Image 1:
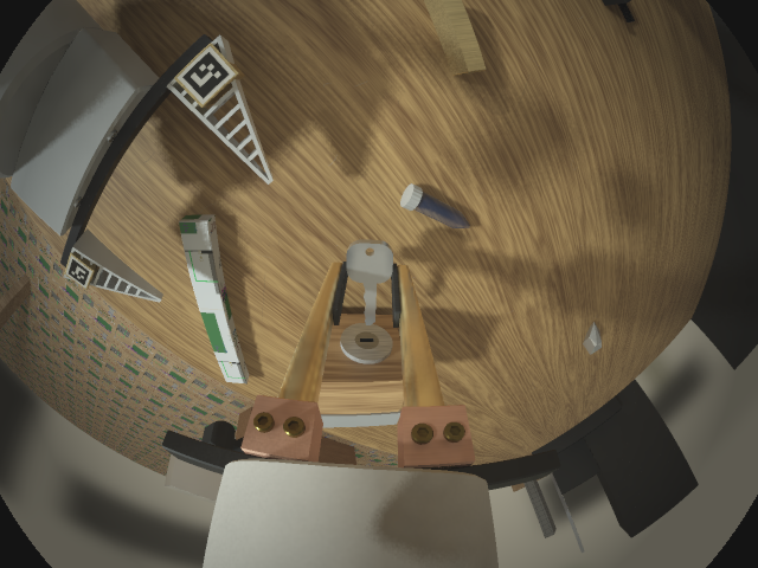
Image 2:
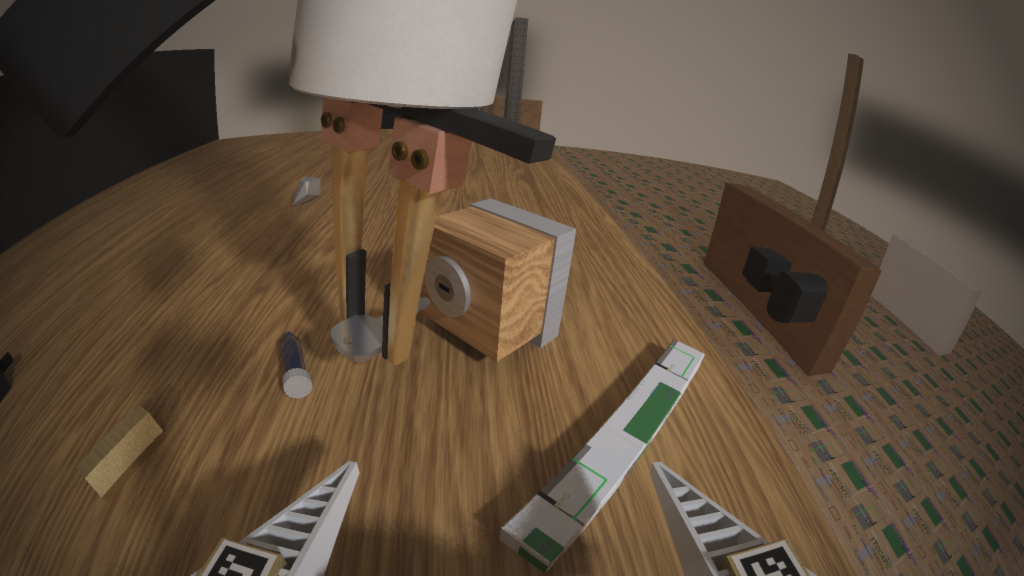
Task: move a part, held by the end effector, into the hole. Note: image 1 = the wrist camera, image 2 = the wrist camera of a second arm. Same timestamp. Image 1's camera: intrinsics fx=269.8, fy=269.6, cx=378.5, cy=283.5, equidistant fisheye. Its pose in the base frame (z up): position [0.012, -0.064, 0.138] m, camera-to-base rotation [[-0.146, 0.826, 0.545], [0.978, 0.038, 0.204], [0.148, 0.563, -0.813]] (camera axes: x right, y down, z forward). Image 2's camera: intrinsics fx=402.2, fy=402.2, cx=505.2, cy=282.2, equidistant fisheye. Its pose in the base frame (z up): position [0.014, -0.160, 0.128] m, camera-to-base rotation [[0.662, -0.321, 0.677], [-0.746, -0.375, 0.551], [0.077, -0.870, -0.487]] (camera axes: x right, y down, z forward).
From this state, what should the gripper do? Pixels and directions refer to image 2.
Swing the part's back end 3° up in the image and 6° away from the camera, pivoting on its tip. Turn it 9° counterclockwise, as seen from its back end. Shift the part 2.4 mm up in the image and 1.8 mm toward the camera. Then guide it straight in.
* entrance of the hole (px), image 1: [366, 340]
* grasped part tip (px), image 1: [368, 323]
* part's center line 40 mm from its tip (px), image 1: [369, 259]
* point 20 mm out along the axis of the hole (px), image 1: [371, 312]
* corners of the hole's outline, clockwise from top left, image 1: [359, 338], [373, 338], [373, 342], [360, 342]
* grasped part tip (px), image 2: [428, 301]
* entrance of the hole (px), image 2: [444, 288]
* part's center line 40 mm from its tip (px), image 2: [356, 339]
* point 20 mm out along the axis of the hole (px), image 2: [409, 303]
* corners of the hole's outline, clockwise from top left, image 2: [438, 282], [449, 288], [449, 293], [438, 287]
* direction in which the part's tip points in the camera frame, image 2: [0.58, -0.34, 0.74]
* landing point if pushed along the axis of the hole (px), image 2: [444, 293]
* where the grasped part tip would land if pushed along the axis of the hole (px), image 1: [366, 336]
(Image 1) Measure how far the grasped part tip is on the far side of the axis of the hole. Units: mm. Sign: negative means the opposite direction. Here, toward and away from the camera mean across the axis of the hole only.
2.9
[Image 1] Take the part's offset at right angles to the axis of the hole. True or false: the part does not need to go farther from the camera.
True
